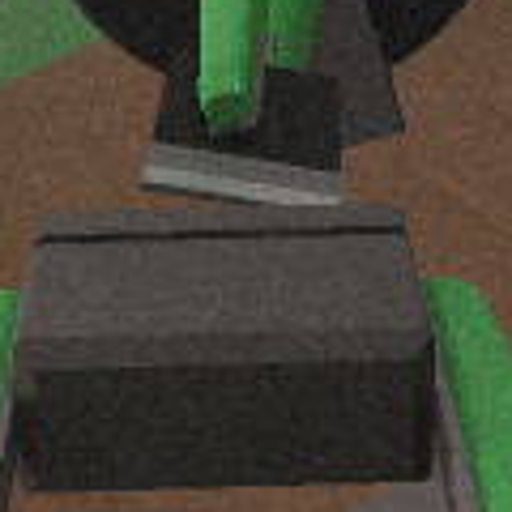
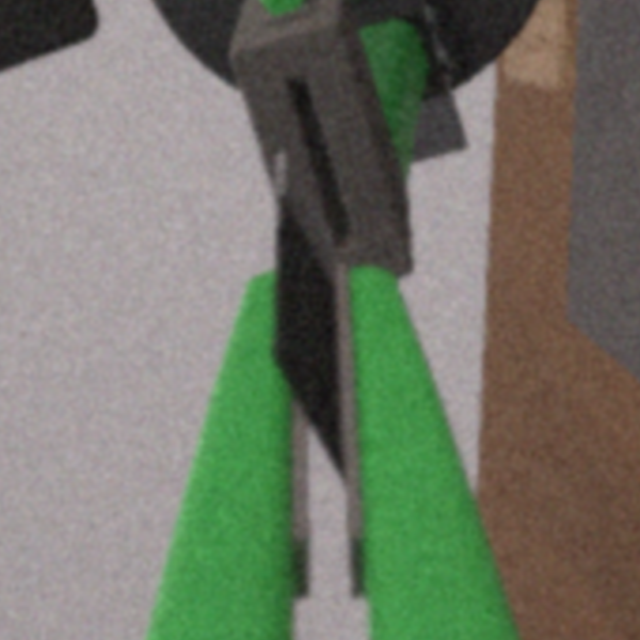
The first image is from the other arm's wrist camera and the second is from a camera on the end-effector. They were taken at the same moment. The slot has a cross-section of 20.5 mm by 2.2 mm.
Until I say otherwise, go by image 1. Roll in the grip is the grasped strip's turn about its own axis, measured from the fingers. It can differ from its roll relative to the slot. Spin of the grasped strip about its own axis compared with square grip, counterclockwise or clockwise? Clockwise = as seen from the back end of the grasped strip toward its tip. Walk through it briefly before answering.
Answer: Across its tip, its midline runs from x=140, y=185 to x=343, y=219
Square in the fingers, that would run from x=143, y=227 to x=341, y=176
So it's rolled about 26° counterclockwise
Final answer: counterclockwise
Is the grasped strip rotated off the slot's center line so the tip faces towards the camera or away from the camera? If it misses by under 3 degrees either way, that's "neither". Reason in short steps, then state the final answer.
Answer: Tip at x=242, y=202
10 mm back along its center line: x=245, y=162
If it were straight, that would be at x=239, y=160
The difference has a component of 2.6 px away from the camera
At about 9.41 px/mm, that's 2.6 / 9.41 = 0.3 mm
Its back end leans asin(0.3 / 10) = 2° that way, so its tip points towards the camera
Final answer: neither
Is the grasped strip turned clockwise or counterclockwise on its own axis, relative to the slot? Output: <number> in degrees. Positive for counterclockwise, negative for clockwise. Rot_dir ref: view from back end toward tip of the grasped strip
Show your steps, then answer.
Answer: Across its tip, its midline runs from x=140, y=185 to x=343, y=219
Matched to the slot, that would run from x=139, y=202 to x=344, y=201
So it's rolled about 10° counterclockwise
Final answer: 10
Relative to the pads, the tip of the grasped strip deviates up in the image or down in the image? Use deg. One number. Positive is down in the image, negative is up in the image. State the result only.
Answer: 0
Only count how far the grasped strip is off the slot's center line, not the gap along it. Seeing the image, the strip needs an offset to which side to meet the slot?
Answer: The left
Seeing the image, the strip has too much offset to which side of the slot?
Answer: The right
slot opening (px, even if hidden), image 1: x=222, y=273
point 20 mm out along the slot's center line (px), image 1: x=220, y=179
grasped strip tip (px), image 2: x=323, y=232
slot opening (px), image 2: x=322, y=164
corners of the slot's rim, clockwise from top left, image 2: x=286, y=81, x=305, y=76, x=357, y=244, x=339, y=249
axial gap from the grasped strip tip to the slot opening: 14.5 mm
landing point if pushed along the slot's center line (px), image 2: x=327, y=180
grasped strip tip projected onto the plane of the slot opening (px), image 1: x=245, y=272
